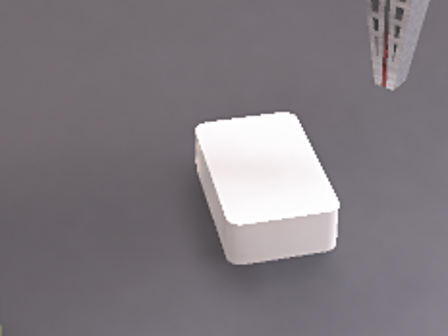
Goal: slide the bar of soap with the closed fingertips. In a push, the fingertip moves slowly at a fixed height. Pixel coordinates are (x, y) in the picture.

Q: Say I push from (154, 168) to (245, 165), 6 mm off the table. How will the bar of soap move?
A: It slides, and turns clockwise by about 30° (seen from above).
